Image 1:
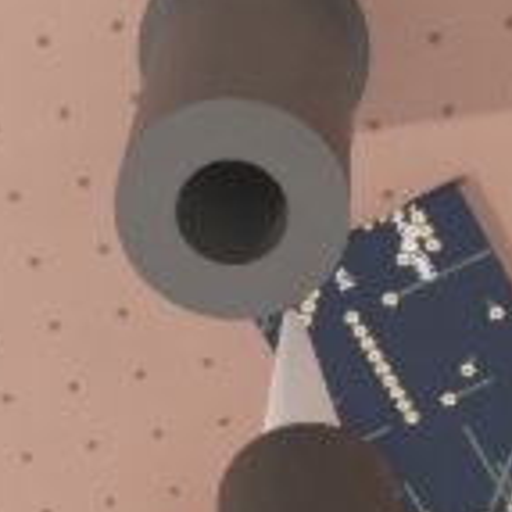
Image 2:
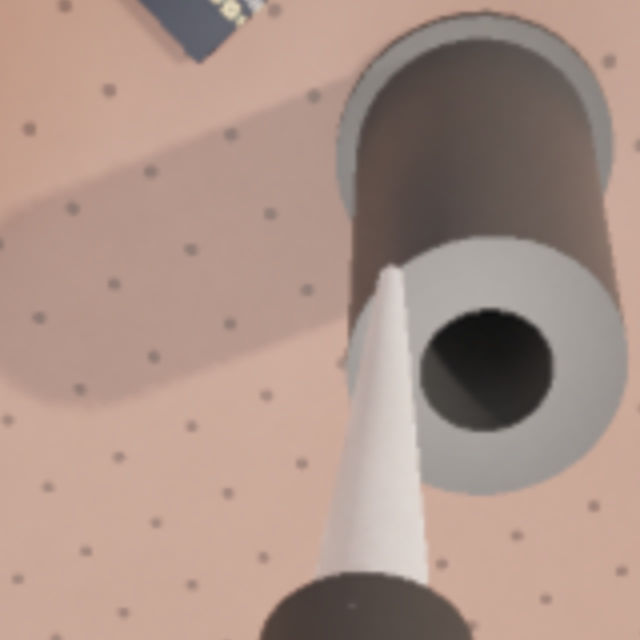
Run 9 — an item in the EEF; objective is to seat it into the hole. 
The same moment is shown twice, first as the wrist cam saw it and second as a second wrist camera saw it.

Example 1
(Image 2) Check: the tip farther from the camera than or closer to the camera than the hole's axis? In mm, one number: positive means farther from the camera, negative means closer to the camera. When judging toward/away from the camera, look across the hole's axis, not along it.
-9.4
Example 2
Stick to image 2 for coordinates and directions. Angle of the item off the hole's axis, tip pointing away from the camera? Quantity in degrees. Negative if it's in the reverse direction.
-8
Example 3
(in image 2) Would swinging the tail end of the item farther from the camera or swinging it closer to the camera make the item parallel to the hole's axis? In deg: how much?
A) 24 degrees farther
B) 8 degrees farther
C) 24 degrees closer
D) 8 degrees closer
D
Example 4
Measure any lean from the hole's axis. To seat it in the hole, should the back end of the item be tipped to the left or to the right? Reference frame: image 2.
right
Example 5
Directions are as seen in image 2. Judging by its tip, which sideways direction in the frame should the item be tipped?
Left
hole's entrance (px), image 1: x=232, y=213
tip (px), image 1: x=292, y=318
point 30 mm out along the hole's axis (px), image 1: x=212, y=355
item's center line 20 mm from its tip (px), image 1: x=298, y=390
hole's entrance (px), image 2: x=486, y=371
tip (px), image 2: x=391, y=276
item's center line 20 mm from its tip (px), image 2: x=381, y=426
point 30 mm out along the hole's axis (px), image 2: x=497, y=563
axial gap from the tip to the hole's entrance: 1.5 mm
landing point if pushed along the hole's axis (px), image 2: x=391, y=268
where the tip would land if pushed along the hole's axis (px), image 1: x=293, y=311
